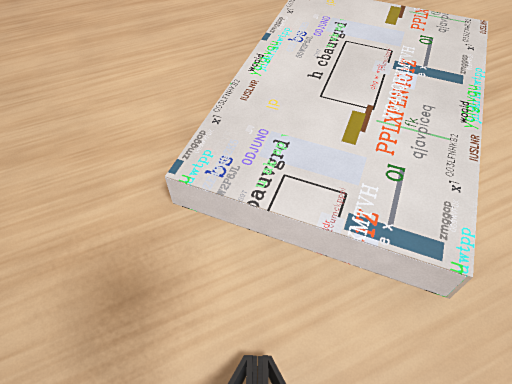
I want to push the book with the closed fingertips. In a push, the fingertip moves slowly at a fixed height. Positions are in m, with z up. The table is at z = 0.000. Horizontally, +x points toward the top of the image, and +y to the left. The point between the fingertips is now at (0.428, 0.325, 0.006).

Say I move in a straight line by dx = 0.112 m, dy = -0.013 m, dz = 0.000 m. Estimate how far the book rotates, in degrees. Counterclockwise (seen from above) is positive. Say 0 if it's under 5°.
-9

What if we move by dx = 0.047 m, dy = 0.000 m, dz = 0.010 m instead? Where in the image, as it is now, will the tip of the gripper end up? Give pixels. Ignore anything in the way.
(257, 248)

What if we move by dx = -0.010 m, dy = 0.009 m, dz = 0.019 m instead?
(232, 378)

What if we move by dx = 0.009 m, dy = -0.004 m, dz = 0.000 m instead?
(266, 339)

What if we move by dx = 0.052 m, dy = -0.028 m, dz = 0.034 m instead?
(324, 210)

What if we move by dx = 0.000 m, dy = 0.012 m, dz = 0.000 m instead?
(228, 362)

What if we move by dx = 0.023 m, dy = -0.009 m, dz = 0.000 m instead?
(277, 307)
